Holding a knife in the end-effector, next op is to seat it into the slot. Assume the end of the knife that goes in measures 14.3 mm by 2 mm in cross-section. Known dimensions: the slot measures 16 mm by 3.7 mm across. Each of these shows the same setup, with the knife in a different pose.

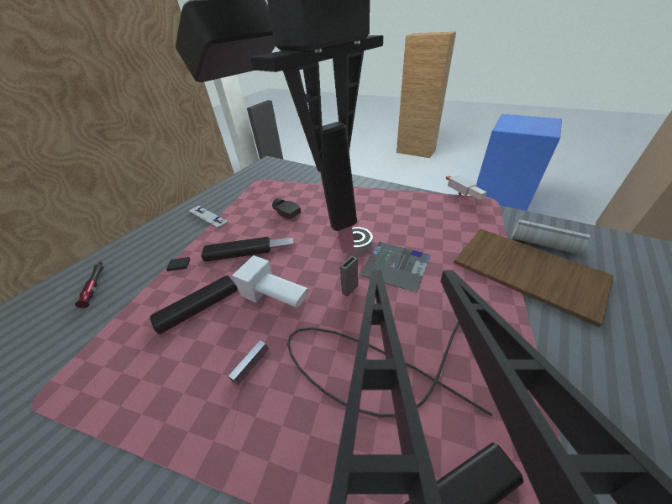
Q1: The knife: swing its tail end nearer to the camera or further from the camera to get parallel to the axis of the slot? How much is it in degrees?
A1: 0.2° further

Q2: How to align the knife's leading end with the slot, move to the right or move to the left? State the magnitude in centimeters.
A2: 0.01 cm right

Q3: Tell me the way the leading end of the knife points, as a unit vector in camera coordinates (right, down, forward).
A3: [0.15, 0.74, 0.66]

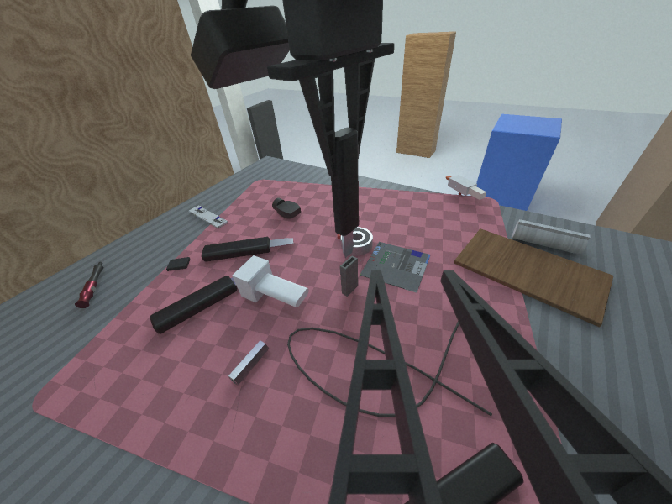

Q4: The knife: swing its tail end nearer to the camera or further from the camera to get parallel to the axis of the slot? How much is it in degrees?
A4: 0.0°

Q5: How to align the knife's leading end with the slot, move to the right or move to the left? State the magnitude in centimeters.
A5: 0.00 cm

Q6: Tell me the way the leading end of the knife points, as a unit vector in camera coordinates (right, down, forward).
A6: [0.07, 0.75, 0.66]

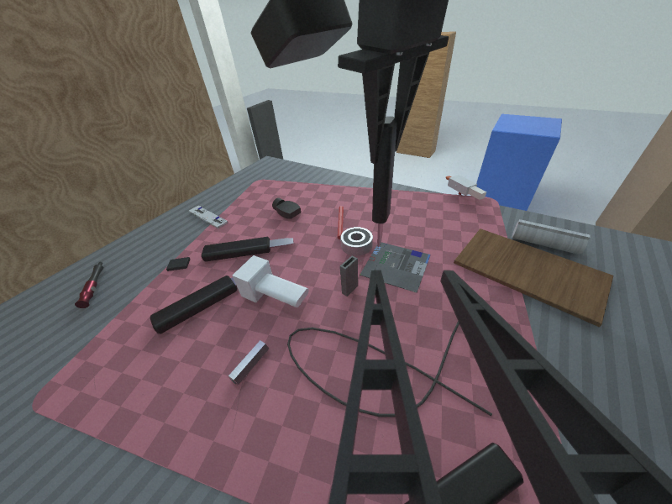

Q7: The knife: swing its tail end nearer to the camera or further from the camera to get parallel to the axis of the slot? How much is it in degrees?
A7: 2.1° nearer

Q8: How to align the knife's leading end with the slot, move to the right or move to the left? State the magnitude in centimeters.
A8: 3.12 cm left

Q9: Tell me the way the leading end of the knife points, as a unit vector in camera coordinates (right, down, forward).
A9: [0.06, 0.77, 0.63]

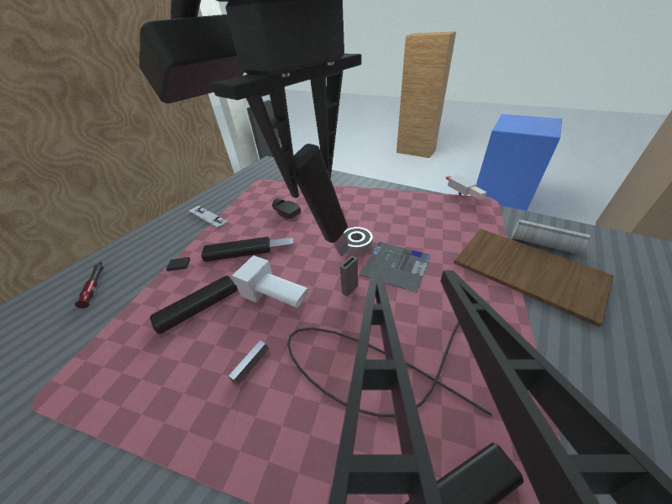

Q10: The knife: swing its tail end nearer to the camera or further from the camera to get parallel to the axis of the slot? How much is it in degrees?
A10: 13.1° further

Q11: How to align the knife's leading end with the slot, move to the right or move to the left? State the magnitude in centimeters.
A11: 0.34 cm right

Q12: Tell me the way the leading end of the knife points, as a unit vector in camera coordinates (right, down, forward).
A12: [0.27, 0.56, 0.79]

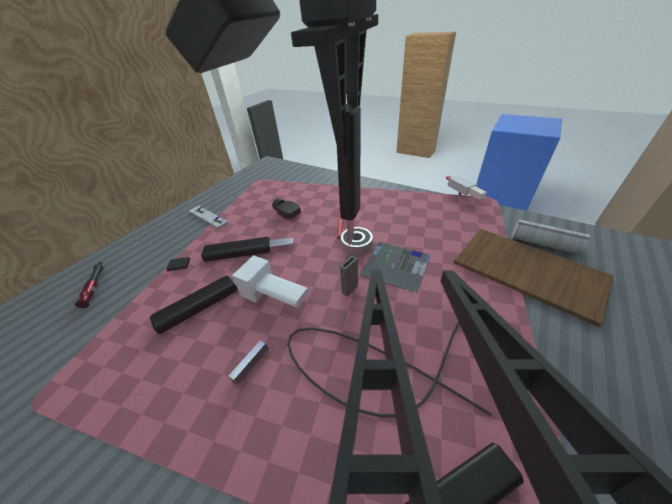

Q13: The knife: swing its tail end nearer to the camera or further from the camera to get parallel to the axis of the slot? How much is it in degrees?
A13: 0.8° nearer

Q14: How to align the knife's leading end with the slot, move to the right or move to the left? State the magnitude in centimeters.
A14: 0.30 cm left

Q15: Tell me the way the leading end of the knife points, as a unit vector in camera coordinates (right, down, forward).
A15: [0.06, 0.76, 0.65]

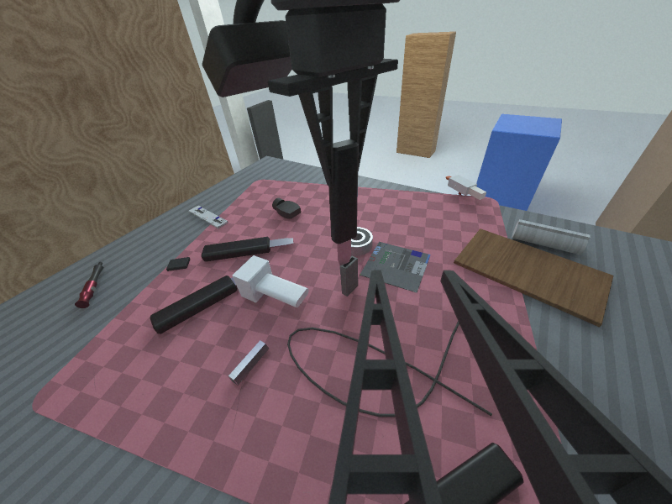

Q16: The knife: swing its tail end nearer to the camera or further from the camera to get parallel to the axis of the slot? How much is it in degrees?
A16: 2.0° nearer

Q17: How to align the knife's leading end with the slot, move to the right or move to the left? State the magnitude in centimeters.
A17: 0.45 cm right

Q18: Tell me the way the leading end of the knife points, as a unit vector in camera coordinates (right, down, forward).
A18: [0.04, 0.77, 0.63]

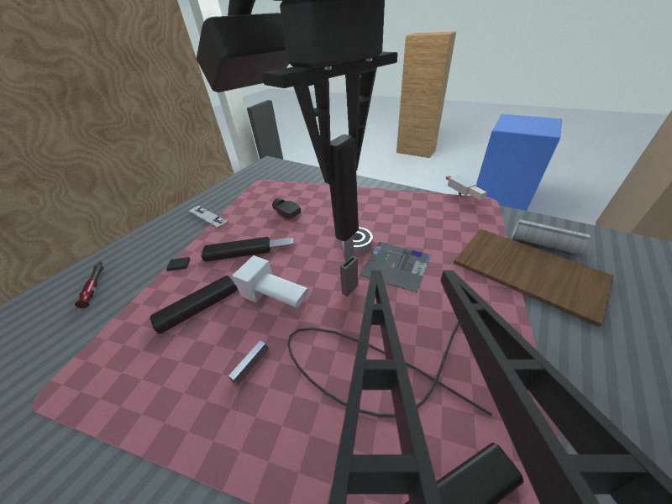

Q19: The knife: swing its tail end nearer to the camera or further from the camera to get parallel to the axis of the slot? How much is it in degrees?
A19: 1.6° further

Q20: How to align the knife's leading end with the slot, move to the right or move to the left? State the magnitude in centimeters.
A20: 0.06 cm left

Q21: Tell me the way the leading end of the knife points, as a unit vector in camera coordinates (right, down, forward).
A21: [0.09, 0.73, 0.68]

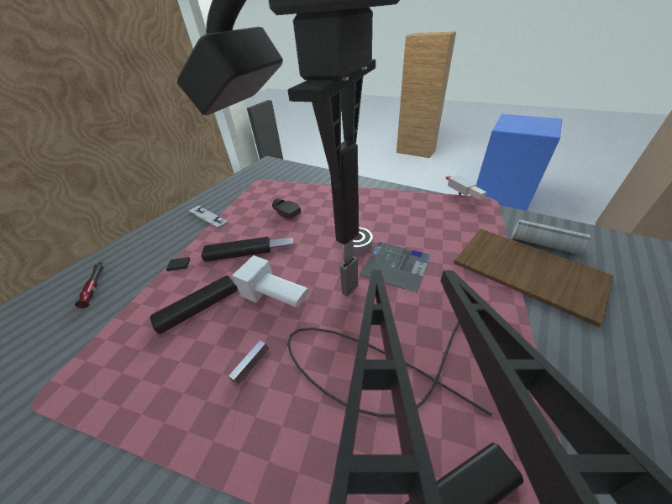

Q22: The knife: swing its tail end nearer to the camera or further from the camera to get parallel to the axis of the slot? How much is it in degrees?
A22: 0.1° further

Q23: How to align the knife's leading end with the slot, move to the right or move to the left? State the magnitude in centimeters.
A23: 0.00 cm

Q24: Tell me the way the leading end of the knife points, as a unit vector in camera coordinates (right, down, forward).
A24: [0.07, 0.75, 0.66]
